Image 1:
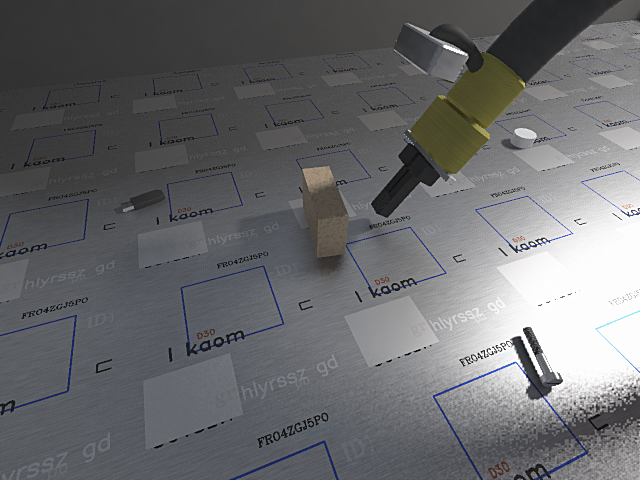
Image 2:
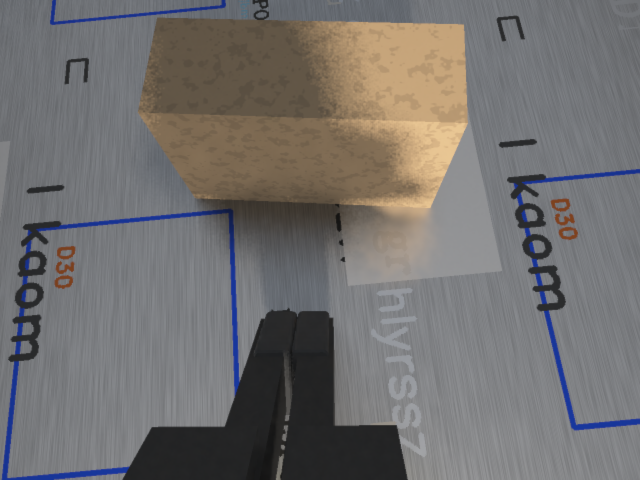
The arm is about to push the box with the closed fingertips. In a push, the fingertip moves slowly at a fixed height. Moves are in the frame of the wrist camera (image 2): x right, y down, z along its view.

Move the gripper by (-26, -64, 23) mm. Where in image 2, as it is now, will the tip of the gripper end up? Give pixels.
(225, 137)

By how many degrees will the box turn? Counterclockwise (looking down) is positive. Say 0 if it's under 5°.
-28

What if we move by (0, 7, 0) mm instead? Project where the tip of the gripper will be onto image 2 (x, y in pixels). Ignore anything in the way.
(298, 364)

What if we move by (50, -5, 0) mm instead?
(469, 322)
